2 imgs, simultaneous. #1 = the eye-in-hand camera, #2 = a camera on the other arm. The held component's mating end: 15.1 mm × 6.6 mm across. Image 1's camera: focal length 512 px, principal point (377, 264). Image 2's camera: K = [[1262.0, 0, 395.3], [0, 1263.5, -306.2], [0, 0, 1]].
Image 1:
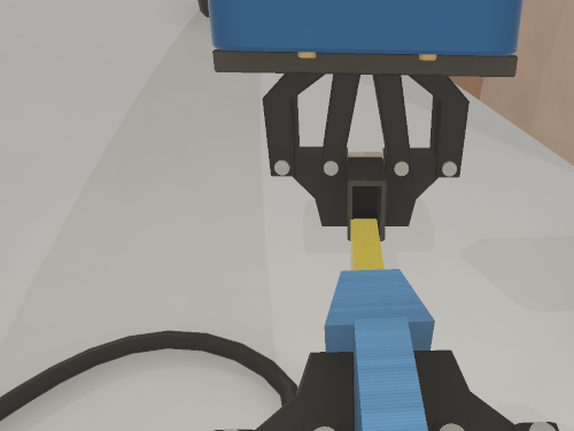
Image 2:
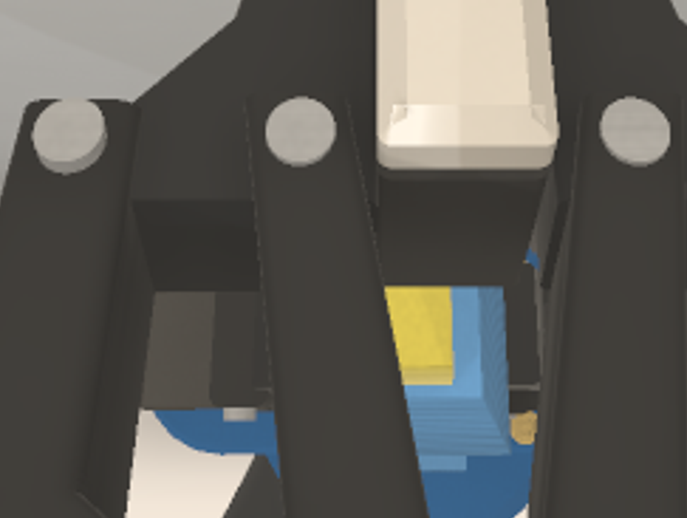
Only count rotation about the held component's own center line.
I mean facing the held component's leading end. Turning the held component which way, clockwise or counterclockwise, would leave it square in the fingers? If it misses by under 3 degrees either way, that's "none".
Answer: none
